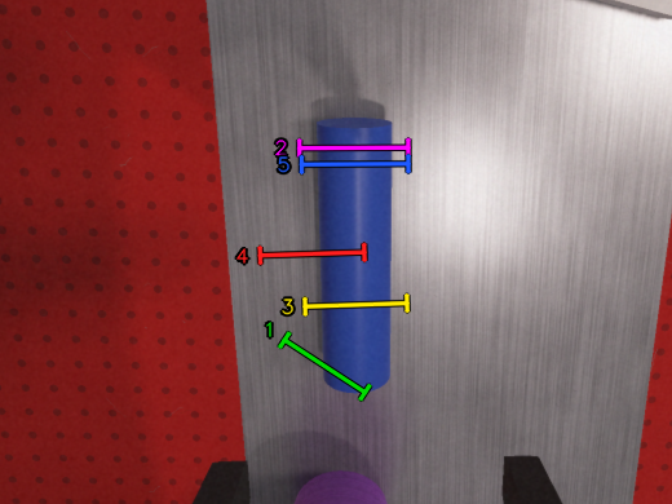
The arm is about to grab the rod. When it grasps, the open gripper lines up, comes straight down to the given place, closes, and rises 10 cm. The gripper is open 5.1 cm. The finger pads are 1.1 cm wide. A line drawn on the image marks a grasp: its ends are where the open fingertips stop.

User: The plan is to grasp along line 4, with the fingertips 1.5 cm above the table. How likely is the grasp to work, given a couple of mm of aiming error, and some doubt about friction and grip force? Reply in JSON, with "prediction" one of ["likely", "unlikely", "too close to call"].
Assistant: {"prediction": "unlikely"}
